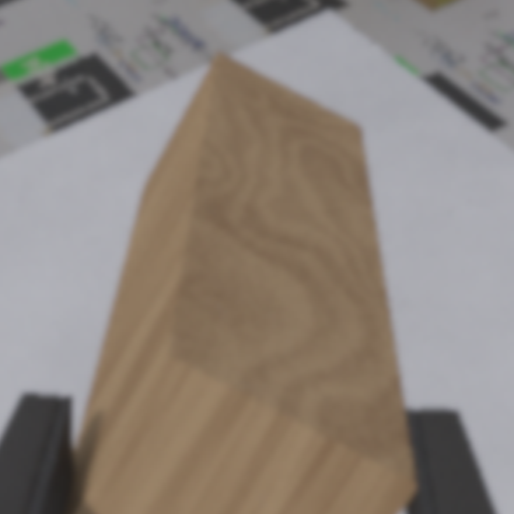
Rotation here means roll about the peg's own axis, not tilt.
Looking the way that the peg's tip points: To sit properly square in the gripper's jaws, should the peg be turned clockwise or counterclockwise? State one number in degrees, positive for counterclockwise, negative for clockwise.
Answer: +27
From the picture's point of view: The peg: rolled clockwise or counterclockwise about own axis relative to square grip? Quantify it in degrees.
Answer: 27° clockwise
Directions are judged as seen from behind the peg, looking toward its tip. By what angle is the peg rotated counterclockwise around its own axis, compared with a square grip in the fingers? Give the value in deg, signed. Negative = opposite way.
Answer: -27
